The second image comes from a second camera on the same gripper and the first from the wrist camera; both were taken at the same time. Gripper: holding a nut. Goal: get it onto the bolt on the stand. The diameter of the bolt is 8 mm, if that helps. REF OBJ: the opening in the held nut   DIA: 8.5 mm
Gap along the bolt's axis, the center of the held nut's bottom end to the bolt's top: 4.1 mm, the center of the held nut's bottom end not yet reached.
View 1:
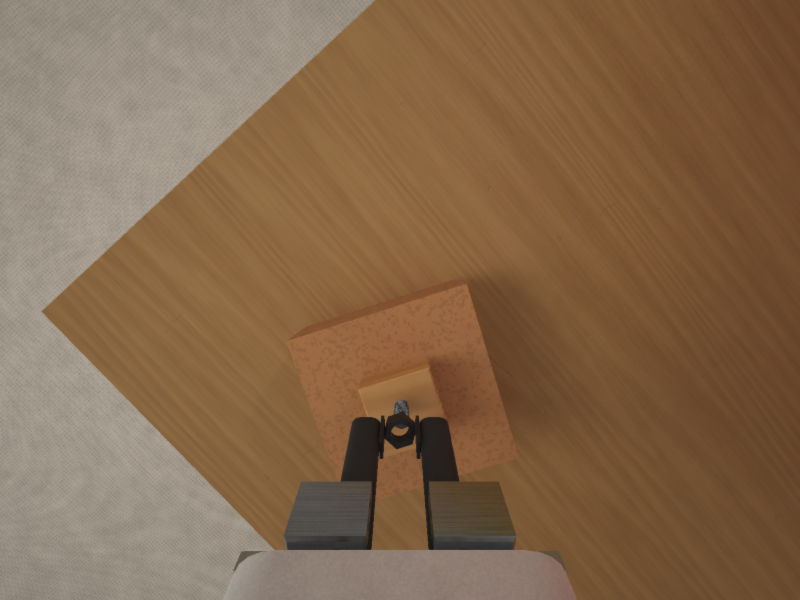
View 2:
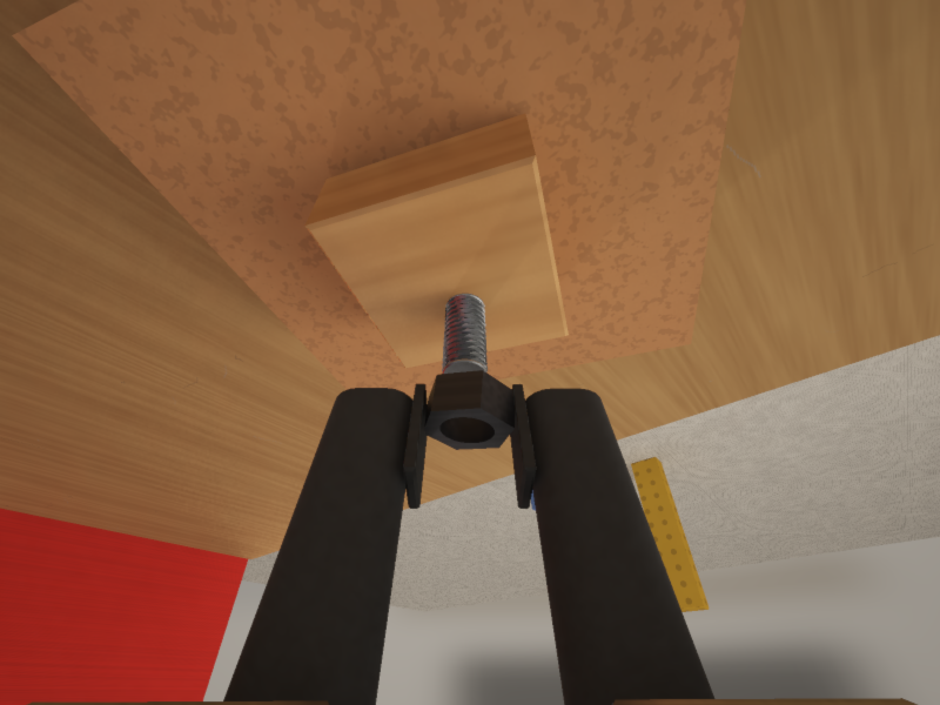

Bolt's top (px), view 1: [401, 421]
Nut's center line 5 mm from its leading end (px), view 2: [468, 420]

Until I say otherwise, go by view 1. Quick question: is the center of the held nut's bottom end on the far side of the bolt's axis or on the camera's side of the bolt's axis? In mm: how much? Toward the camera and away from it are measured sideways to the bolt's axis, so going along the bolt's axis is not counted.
0.4 mm to the far side
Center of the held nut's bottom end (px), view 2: [470, 393]
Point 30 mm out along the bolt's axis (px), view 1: [401, 458]
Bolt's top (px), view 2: [464, 375]
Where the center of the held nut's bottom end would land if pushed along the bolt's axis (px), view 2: [470, 373]

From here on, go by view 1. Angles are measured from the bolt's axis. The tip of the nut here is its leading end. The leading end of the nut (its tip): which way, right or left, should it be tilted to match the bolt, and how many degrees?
Right, 5°

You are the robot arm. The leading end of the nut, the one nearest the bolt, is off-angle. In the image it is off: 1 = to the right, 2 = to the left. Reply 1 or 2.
2
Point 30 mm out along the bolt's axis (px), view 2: [463, 568]
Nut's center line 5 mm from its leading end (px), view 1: [400, 431]
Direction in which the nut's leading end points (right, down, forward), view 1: [-0.08, -0.08, 0.99]
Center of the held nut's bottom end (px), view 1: [399, 426]
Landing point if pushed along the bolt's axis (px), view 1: [399, 422]

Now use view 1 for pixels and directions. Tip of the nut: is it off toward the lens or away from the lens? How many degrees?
Away from the lens, 2°

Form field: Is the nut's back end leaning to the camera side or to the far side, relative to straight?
The back end leans 2° to the camera side.

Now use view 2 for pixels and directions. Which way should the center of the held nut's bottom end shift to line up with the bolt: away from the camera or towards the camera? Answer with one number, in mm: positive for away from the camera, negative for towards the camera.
0.4

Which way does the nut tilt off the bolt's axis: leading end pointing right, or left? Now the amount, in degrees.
5° right

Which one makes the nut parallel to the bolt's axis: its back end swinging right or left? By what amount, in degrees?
5° right

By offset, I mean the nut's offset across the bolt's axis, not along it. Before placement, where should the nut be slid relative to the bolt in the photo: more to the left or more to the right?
It should be slid more to the left.

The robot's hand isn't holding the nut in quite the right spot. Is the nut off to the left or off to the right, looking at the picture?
It's off to the right.
